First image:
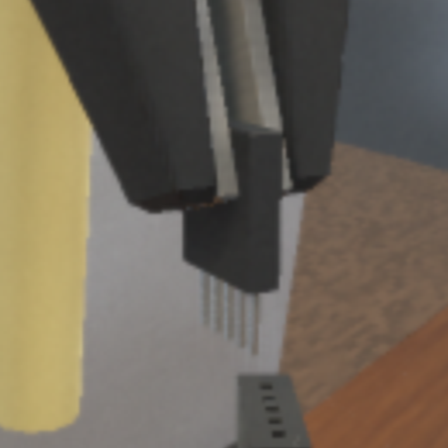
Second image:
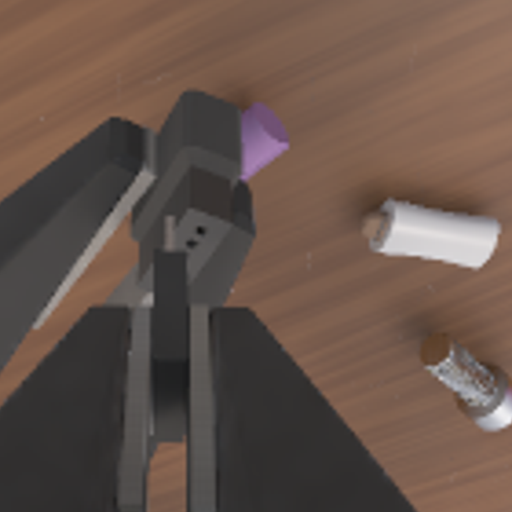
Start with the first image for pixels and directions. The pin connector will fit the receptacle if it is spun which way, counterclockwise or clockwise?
clockwise
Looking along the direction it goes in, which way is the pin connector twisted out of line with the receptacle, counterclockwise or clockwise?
It's twisted 25° counterclockwise out of line.
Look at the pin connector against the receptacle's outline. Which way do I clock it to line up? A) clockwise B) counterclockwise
A
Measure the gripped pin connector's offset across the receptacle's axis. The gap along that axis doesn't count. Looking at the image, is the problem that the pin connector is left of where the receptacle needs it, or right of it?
It's left of it.
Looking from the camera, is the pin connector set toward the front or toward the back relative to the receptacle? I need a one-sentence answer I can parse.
It is set toward the back.
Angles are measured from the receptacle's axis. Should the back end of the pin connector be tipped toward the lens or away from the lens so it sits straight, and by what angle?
Toward the lens, 4°
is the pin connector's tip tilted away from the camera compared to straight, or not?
no
